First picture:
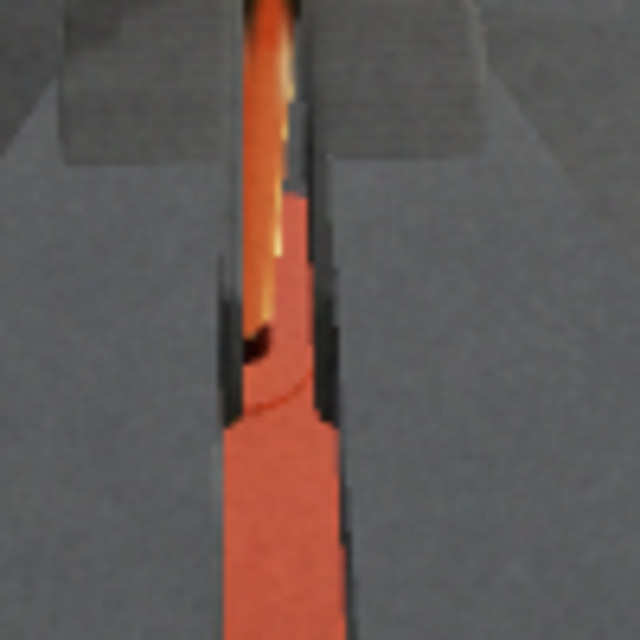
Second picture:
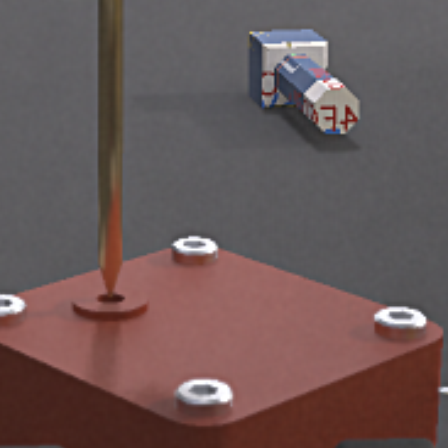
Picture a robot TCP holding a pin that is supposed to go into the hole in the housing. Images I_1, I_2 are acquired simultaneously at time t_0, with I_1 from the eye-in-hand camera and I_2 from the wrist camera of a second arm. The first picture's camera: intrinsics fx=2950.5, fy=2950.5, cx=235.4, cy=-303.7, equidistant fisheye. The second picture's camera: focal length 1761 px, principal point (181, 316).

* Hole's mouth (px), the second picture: (110, 298)
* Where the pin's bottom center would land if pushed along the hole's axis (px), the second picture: (110, 298)
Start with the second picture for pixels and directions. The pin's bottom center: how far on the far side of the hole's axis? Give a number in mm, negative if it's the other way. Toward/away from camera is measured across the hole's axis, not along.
0
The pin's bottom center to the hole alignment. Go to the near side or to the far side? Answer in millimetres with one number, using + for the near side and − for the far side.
0
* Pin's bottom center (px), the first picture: (247, 337)
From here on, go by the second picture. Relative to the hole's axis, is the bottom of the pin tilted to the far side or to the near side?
Near side
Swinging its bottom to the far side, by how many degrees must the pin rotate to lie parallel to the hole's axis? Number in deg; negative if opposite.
+3
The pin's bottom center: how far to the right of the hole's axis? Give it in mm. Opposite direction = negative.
0
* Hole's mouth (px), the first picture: (246, 339)
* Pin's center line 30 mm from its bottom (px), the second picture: (110, 77)
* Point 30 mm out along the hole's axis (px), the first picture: (237, 140)
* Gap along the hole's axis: 0 mm
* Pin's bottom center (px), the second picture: (110, 296)
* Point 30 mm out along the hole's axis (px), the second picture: (108, 80)
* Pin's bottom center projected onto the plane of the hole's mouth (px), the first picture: (247, 338)
